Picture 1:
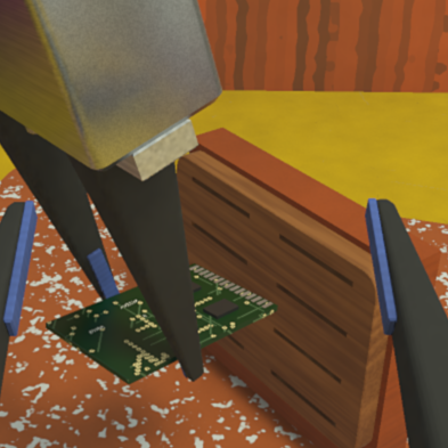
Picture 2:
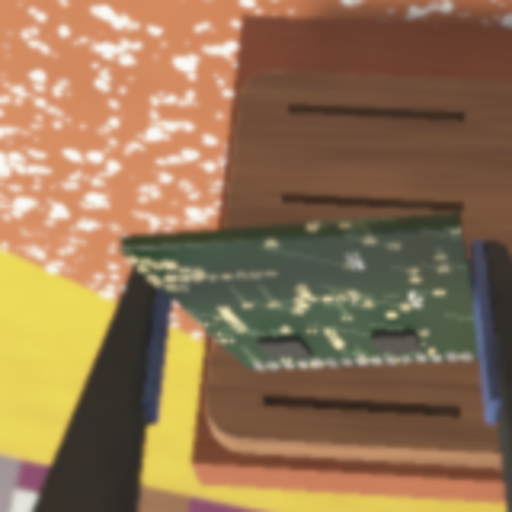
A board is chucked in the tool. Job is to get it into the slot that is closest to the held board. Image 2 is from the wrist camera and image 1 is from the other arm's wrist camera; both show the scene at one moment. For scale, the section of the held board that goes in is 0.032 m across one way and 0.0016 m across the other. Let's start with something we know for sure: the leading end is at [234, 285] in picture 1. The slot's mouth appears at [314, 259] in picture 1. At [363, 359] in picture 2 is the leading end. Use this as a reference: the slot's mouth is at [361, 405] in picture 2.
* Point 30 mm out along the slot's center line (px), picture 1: [236, 293]
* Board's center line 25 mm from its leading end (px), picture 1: [169, 314]
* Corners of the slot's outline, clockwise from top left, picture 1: [279, 233], [353, 281], [352, 287], [279, 238]
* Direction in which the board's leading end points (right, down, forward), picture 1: [0.71, -0.24, 0.67]
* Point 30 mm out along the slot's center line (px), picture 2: [364, 340]
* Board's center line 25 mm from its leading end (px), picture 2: [334, 311]
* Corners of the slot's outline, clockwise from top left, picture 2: [262, 394], [461, 405], [461, 417], [261, 405]
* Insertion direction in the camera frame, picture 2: [0.02, 0.42, 0.91]
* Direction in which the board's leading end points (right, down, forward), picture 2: [0.17, 0.31, 0.94]
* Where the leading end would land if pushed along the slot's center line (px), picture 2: [360, 424]
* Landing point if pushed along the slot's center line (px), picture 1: [315, 250]

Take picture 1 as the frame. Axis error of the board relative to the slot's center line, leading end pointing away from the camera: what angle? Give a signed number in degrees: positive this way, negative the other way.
11

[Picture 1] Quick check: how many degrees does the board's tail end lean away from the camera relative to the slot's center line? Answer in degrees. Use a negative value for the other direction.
-11

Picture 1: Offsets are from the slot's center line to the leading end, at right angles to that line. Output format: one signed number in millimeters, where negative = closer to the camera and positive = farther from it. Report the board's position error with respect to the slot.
-2

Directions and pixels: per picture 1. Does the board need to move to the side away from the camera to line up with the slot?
Yes

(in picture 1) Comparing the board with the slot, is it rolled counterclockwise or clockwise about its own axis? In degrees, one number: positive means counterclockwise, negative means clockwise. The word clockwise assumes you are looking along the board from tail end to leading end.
4

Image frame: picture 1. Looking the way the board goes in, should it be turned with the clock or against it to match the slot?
With it
